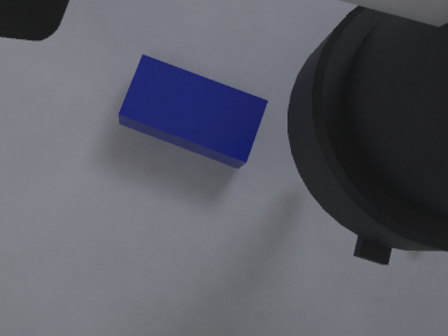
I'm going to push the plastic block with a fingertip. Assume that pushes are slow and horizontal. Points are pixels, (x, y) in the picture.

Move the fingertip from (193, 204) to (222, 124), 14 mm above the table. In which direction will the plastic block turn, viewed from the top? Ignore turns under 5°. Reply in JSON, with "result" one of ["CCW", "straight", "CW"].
{"result": "CCW"}

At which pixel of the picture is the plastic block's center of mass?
(191, 112)

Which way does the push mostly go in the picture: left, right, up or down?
up
